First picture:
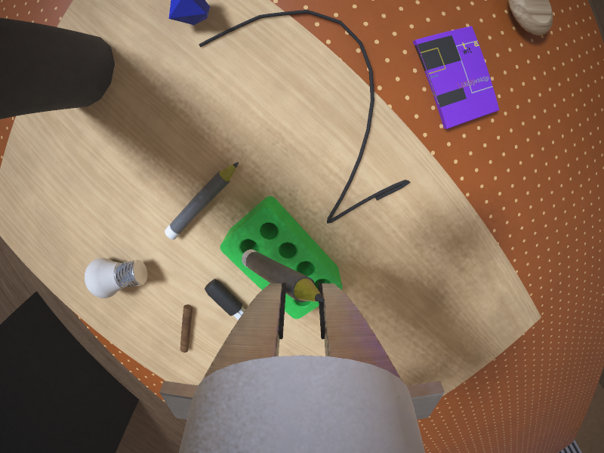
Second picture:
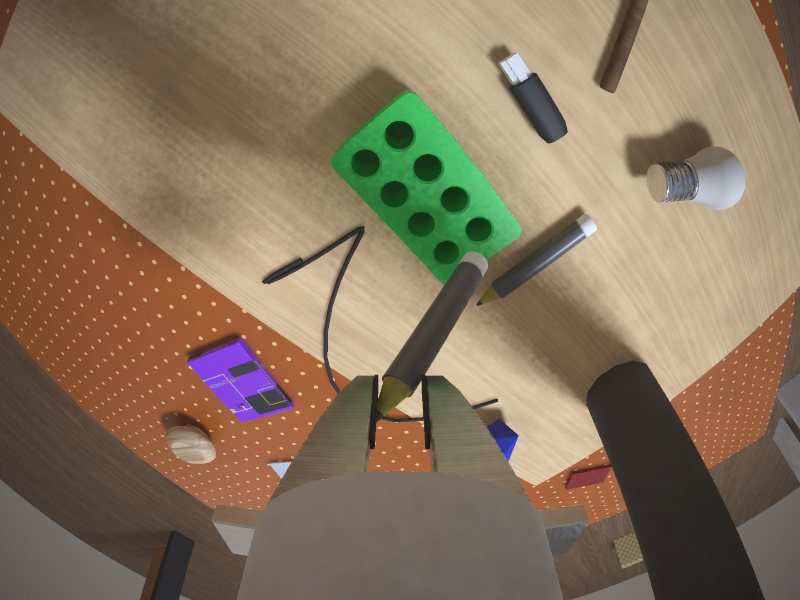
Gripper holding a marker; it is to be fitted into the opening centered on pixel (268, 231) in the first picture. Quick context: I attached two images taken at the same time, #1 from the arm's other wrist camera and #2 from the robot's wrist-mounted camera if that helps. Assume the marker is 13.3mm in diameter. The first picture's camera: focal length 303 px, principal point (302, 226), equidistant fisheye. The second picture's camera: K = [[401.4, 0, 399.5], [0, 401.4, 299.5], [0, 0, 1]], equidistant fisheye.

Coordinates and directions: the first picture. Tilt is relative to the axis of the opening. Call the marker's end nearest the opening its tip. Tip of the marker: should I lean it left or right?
Right.
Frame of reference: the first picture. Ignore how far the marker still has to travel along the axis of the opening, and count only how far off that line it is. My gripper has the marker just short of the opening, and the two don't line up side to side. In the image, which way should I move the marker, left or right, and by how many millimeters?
Right, 7.7 mm
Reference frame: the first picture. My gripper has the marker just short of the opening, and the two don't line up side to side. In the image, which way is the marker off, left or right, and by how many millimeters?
Left, 7.7 mm
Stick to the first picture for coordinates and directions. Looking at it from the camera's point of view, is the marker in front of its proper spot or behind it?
behind
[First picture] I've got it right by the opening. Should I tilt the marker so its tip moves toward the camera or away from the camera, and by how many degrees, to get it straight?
Tip toward the camera, 24°
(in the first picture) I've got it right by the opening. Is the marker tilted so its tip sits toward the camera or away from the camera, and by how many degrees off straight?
Tip away from the camera, 24°
